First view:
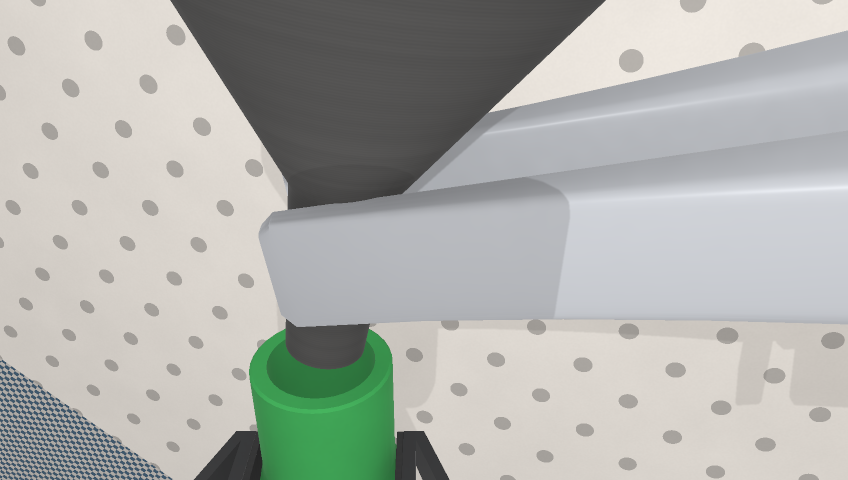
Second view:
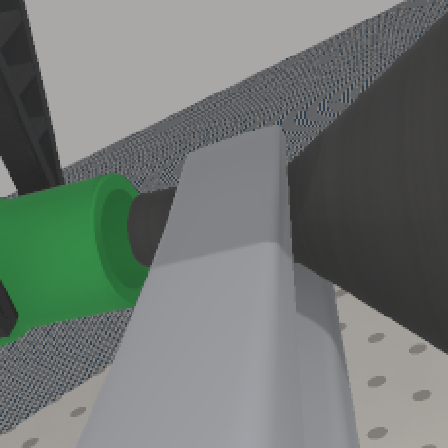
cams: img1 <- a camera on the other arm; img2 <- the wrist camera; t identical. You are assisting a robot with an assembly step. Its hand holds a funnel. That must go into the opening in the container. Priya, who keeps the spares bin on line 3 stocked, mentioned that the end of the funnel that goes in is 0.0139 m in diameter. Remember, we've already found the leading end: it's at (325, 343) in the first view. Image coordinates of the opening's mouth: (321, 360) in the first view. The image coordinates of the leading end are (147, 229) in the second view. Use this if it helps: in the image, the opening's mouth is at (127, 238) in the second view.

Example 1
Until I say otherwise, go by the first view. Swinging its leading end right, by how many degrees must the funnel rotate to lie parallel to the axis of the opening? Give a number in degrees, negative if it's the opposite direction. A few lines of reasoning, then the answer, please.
Leading end at (325, 343)
30 mm back along its center line: (348, 149)
If it were straight, that would be at (308, 147)
The difference has a component of 39.7 px right
At about 8.31 px/mm, that's 39.7 / 8.31 = 4.8 mm
Its rear end leans asin(4.8 / 30) = 9° that way, so its leading end points left
So: +9

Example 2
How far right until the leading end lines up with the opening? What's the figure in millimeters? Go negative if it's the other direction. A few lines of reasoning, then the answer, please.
Leading end at (325, 343), opening at (321, 360)
Gap along the axis ≈ 4.5 mm
Pushed straight in, it lands at (327, 367)
Its miss has a component of 5.6 px right
Scale that way ≈ 6.96 px/mm
Offset = 5.6 / 6.96 = 0.8 mm
So: -0.8

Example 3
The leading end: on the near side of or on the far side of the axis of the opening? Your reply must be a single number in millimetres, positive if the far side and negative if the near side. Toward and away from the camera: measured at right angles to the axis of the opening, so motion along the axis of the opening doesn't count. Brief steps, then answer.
The first view: leading end at (325, 343), opening at (321, 360)
The second view: leading end at (147, 229), opening at (127, 238)
Let g be the gap along the axis, d the offset away from the first view's camera, and s the offset to the right in the first view
s ≈ 0.8 mm
In the first view it looks 2.4 mm out along the axis: 0.77 g + 0.64 d = 2.4
In the second view it looks -0.6 mm across the axis (down is positive): 0.73 d + 0.68 s = -0.6
Solving: g = 4.4 mm, d = -1.6 mm
So: -1.6
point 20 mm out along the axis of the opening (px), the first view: (310, 243)
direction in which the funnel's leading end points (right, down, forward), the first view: [-0.16, 0.85, 0.50]
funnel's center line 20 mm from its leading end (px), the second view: (263, 216)
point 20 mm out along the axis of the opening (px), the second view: (244, 211)
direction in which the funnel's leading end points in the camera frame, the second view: [-0.89, 0.17, 0.42]
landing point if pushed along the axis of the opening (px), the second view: (121, 235)
